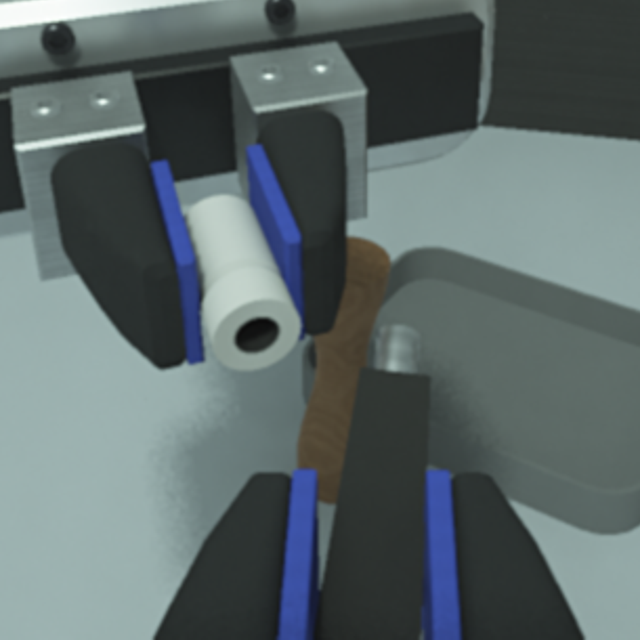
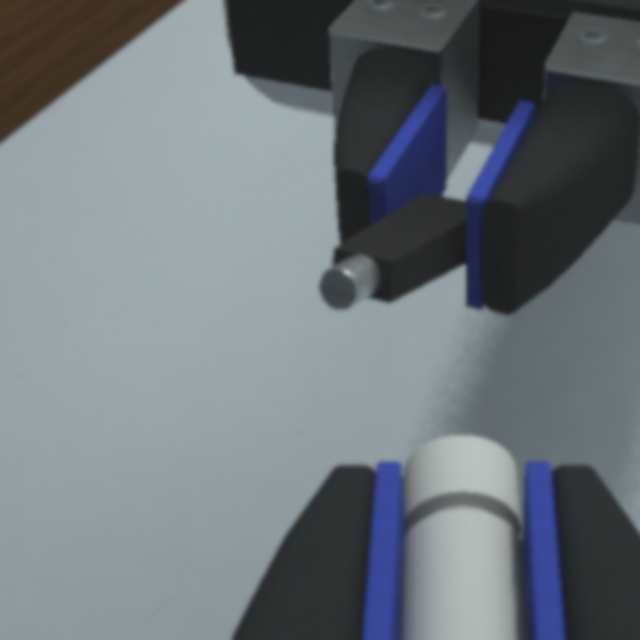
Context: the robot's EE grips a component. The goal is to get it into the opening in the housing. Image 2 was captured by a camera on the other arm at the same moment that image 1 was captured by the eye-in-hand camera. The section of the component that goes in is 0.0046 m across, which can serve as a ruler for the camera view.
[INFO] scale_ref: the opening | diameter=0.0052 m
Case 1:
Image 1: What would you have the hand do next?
Swing the component's tail end 31° right and 17° closer to the camera, pivoting on its leading end. Move the component 14.5 mm left and 5.7 mm farther from the camera. Then slide it straight in.
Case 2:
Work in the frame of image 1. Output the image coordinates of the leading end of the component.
[399, 333]
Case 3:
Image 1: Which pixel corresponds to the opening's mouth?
[257, 335]
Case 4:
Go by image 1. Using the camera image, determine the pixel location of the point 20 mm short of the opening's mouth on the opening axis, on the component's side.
[304, 461]
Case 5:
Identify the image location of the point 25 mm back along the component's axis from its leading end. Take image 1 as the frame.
[371, 586]
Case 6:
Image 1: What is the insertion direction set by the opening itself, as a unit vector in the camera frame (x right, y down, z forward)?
[-0.35, -0.46, 0.82]
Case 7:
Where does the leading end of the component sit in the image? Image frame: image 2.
[337, 289]
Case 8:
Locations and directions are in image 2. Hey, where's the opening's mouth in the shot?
[459, 474]
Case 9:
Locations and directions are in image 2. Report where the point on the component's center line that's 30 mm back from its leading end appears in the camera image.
[454, 222]
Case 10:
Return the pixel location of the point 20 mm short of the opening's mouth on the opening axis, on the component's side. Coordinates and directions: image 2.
[456, 323]
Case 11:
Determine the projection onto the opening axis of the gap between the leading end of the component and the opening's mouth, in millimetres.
15.2 mm
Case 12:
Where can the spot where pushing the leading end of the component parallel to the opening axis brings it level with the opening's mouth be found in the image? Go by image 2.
[325, 405]
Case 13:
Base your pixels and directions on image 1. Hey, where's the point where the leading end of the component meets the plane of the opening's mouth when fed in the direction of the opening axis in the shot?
[353, 249]
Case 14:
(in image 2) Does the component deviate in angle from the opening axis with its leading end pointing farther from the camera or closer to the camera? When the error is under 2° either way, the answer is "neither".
closer
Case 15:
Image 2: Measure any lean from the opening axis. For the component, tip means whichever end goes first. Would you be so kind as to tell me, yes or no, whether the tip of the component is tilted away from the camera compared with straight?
No
